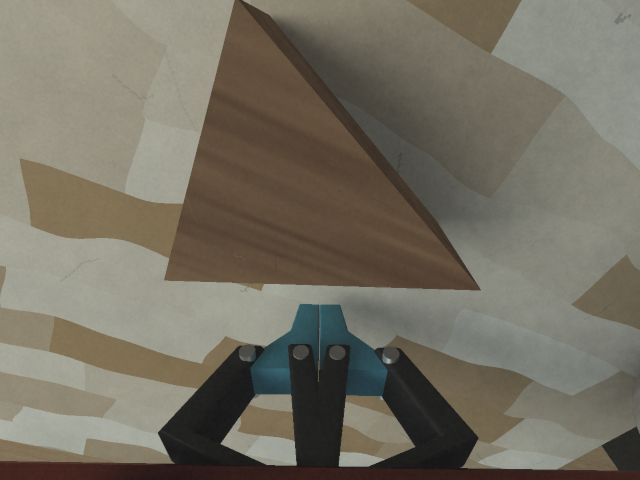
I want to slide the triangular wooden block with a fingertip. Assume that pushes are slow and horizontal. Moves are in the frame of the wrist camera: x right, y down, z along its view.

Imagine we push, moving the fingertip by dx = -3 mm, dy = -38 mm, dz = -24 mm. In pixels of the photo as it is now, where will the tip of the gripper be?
(309, 200)

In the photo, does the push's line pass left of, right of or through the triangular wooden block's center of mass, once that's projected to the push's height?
Through it

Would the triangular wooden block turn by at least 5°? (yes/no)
no
